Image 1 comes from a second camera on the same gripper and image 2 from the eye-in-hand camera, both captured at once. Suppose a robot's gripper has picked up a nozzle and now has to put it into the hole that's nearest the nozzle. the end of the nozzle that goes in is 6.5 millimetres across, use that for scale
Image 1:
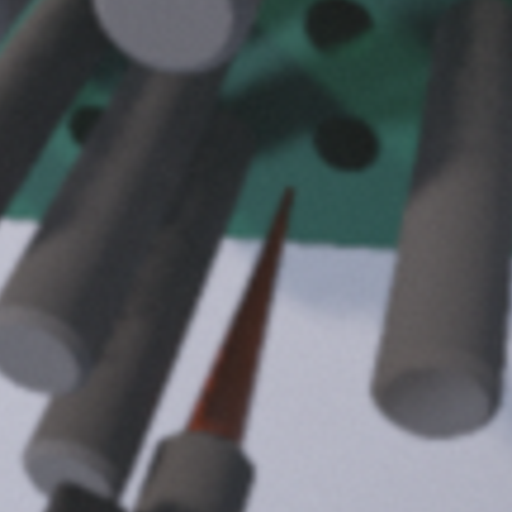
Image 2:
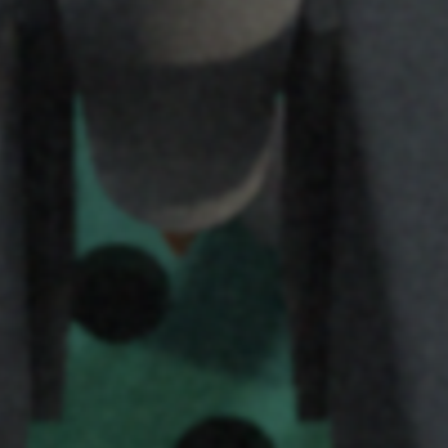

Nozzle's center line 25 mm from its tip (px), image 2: (179, 188)
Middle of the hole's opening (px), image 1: (347, 145)
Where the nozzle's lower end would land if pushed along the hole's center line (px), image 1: (304, 145)
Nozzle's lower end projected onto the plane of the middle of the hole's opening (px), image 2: (175, 256)
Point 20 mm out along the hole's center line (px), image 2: (119, 281)
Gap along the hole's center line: 8.8 mm
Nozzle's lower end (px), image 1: (290, 190)

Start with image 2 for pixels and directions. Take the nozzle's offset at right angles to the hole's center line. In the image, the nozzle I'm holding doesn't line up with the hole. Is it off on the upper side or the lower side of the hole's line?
upper

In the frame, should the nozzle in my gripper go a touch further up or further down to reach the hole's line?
down
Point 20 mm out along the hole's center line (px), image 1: (317, 253)
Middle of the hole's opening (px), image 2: (117, 293)

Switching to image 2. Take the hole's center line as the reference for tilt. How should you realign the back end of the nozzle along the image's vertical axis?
Tilt it down

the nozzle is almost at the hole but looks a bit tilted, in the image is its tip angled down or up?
its tip is angled down.
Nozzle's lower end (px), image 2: (179, 249)
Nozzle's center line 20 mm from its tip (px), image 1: (250, 321)

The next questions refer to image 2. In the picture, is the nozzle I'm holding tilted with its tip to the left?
No
